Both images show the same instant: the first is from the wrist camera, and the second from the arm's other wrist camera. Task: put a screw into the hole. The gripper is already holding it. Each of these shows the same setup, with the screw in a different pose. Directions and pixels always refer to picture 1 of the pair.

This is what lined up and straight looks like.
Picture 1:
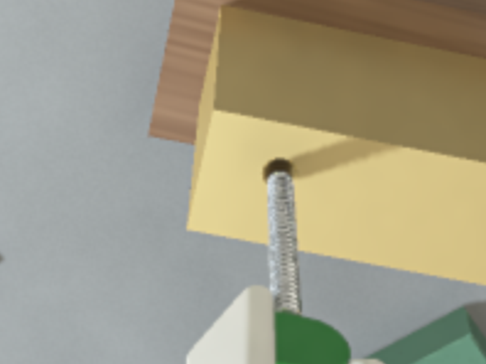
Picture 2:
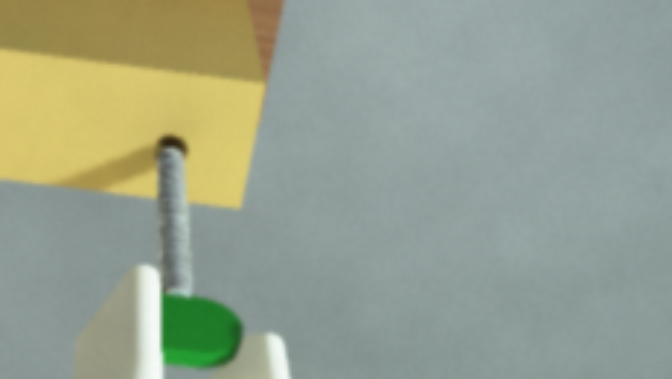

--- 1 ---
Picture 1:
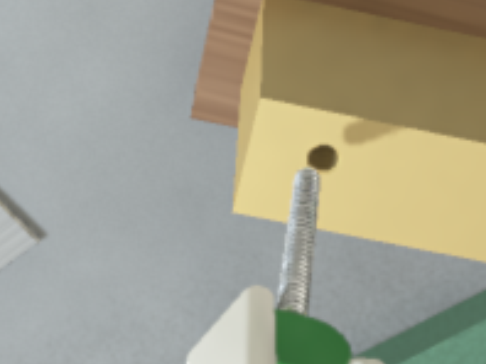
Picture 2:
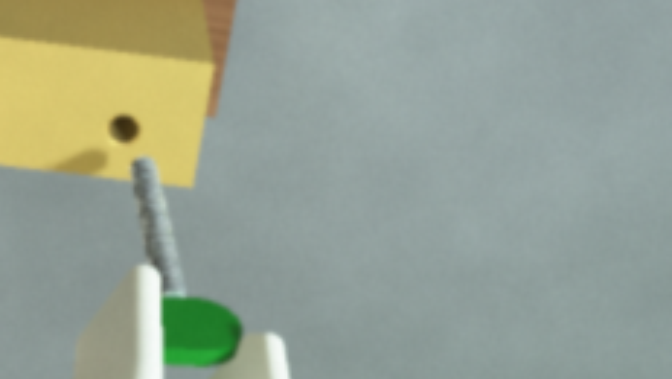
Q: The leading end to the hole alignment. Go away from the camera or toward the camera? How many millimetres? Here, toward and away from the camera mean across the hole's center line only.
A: Away, 2.0 mm
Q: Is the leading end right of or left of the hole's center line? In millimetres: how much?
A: Left, 2.6 mm
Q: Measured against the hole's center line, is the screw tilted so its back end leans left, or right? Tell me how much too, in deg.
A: Left, 4 degrees
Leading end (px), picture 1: (307, 178)
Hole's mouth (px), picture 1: (323, 159)

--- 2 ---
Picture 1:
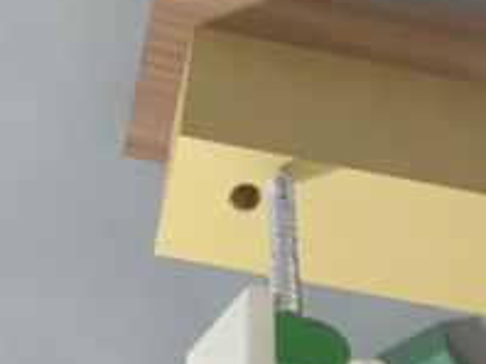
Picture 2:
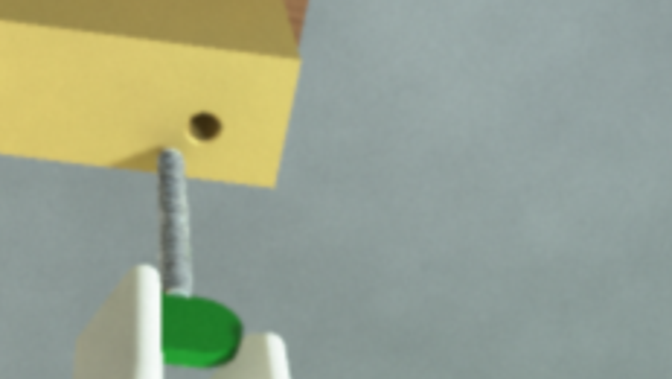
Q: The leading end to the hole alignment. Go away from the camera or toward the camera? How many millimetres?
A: Away, 3.7 mm
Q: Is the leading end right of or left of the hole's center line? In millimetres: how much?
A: Right, 5.1 mm
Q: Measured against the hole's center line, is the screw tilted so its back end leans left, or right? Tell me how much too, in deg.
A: 0 degrees
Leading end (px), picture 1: (280, 182)
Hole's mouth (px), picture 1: (246, 198)
